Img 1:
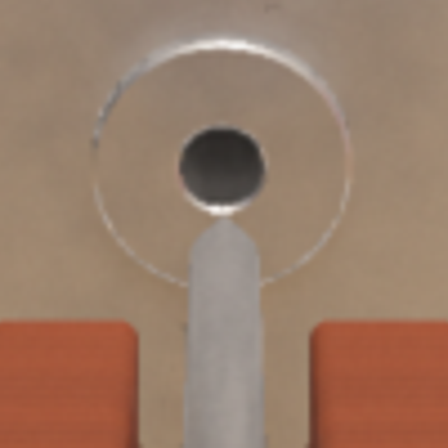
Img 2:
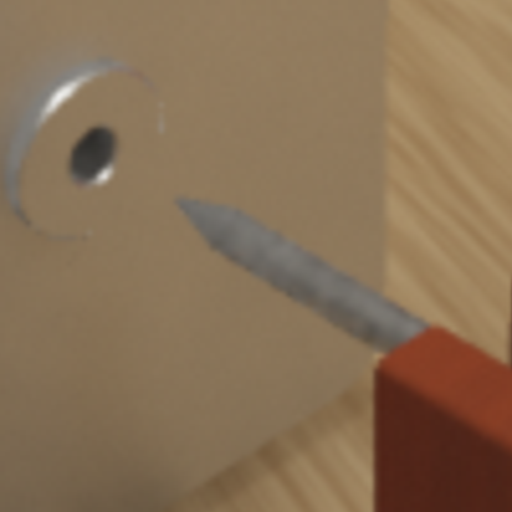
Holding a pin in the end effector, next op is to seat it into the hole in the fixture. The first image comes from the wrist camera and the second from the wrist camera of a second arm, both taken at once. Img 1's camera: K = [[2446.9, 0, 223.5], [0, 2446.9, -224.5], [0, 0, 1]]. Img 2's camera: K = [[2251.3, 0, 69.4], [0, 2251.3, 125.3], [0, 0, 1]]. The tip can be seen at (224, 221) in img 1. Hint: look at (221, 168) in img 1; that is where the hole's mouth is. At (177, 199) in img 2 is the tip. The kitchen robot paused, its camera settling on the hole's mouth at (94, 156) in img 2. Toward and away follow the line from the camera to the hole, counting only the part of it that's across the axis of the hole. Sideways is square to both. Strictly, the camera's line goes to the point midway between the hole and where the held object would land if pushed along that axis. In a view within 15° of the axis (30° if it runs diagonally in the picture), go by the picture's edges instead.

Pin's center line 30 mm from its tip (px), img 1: (224, 399)
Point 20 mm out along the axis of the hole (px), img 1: (221, 265)
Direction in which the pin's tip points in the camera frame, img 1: [0.00, -0.18, 0.98]
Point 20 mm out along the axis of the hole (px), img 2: (219, 233)
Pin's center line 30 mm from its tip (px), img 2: (387, 328)
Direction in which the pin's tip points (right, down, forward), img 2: [-0.63, -0.39, 0.67]
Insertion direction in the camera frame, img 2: [-0.64, -0.39, 0.67]
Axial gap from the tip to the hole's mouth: 13.4 mm
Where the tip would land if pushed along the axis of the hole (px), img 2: (95, 149)
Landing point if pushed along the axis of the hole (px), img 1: (224, 159)

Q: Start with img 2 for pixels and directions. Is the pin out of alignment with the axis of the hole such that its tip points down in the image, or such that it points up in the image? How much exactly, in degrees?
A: 0.0°
